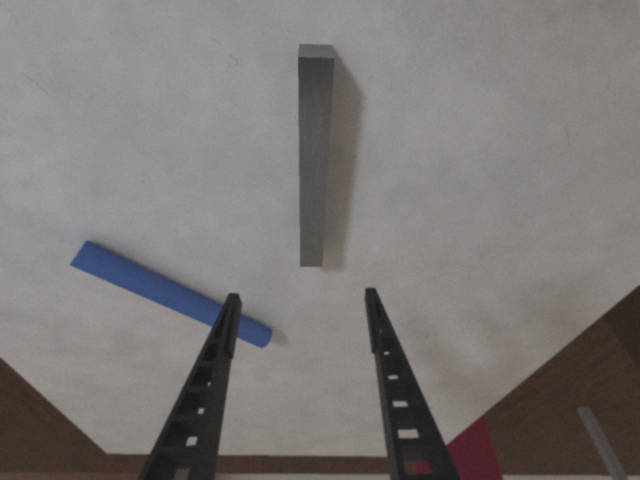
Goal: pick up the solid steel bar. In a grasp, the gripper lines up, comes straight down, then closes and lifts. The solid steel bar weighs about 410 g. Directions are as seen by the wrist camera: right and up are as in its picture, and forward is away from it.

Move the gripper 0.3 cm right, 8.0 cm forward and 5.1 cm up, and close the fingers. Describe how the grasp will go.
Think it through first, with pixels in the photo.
Open fingertips: (274, 194) and (352, 190)
Their height above the table: 2.4 cm
Way in: clear.
Between the pads: nothing. They close 0.3 cm short of it.
Answer: The fingers miss it, and close on air.

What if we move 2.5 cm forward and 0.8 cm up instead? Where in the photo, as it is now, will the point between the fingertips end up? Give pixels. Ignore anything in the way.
(305, 269)

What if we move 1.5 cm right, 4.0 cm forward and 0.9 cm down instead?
(337, 301)
